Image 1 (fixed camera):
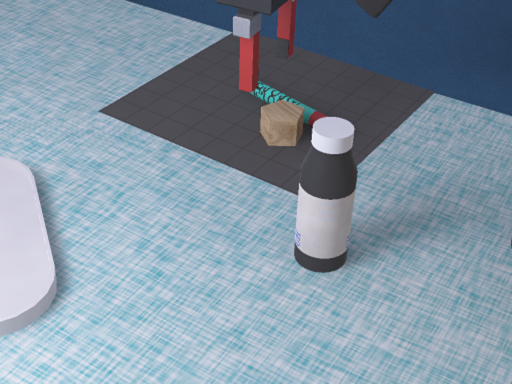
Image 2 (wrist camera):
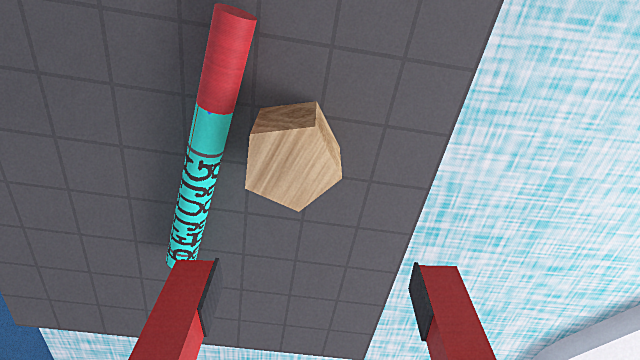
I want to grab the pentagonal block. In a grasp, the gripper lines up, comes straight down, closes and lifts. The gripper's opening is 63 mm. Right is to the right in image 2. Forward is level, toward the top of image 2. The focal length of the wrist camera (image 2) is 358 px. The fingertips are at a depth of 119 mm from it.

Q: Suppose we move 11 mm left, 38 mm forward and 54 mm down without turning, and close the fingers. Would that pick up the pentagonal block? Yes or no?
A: No

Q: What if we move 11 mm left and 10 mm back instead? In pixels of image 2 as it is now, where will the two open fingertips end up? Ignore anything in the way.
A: (195, 291) and (375, 295)

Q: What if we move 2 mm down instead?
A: (223, 265) and (409, 269)

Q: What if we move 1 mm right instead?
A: (224, 271) and (413, 275)

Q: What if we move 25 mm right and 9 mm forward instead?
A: (296, 251) and (493, 256)

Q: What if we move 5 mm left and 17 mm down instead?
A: (219, 237) and (388, 241)

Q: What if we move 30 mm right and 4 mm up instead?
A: (312, 280) and (506, 284)

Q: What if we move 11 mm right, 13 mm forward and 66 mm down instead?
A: (275, 146) and (408, 149)

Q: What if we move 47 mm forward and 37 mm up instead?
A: (132, 238) and (490, 246)
